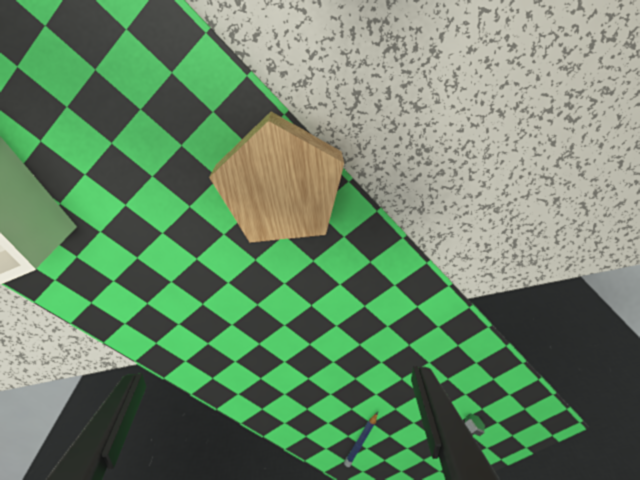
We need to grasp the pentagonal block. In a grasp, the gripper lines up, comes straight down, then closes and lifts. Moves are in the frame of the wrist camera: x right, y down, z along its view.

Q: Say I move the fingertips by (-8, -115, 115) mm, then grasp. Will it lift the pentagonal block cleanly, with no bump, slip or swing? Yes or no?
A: No

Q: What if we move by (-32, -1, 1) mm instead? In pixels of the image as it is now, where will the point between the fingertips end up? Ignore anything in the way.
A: (181, 370)

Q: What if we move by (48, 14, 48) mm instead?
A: (400, 372)

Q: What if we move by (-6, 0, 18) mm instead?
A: (267, 359)

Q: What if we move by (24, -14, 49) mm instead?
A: (345, 306)
